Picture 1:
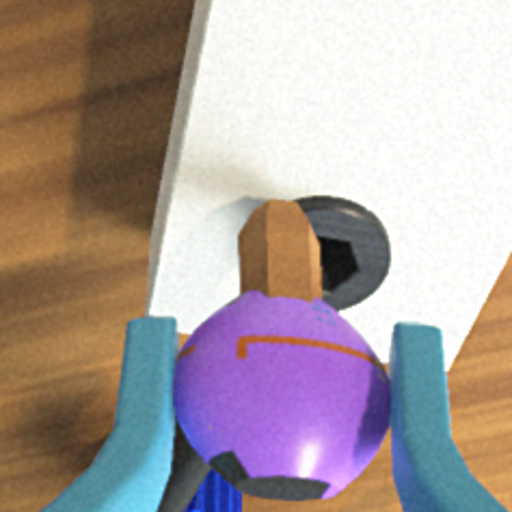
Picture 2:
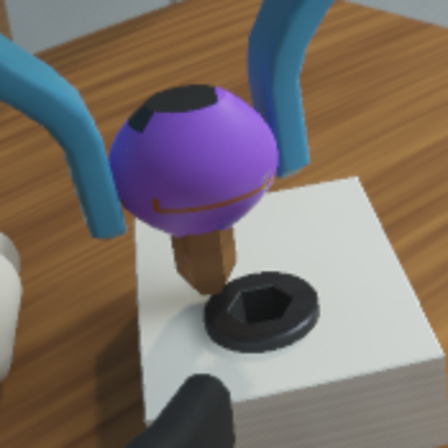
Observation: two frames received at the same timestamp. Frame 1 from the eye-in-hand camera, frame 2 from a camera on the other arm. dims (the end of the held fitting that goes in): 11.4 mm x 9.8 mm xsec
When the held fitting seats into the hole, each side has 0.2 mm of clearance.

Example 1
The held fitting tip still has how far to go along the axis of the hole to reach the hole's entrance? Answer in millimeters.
0.8 mm
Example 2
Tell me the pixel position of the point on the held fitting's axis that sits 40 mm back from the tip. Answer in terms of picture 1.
(286, 479)
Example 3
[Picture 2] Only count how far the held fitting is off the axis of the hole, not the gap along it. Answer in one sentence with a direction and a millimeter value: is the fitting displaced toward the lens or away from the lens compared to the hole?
It is displaced 8.6 mm away from the lens.
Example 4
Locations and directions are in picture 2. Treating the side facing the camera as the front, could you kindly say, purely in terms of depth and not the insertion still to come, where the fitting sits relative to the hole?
Behind it
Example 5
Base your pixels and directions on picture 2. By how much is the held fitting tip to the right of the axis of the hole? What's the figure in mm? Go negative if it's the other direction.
-8.3
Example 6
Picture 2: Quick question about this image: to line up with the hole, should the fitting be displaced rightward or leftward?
It should be displaced rightward.
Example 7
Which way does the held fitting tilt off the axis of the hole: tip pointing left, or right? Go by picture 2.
Left
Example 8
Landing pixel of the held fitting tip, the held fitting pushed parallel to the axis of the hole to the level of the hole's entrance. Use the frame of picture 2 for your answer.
(210, 286)
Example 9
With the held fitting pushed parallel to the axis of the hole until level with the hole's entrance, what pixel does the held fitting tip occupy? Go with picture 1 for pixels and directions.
(277, 209)
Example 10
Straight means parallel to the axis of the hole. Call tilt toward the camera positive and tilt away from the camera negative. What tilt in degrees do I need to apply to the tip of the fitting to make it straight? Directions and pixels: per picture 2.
+12°
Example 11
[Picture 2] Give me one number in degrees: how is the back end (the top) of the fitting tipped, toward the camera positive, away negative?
+12°
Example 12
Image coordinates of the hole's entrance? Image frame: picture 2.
(260, 303)
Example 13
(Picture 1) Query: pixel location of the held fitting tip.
(278, 213)
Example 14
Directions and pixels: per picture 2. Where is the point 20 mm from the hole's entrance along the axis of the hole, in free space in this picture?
(242, 207)
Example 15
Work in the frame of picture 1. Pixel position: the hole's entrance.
(319, 265)
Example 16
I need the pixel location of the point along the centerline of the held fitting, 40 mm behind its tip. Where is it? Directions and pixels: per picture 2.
(185, 104)
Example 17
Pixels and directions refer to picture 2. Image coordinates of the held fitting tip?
(209, 282)
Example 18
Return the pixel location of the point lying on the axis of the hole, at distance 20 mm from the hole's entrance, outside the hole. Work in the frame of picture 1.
(327, 367)
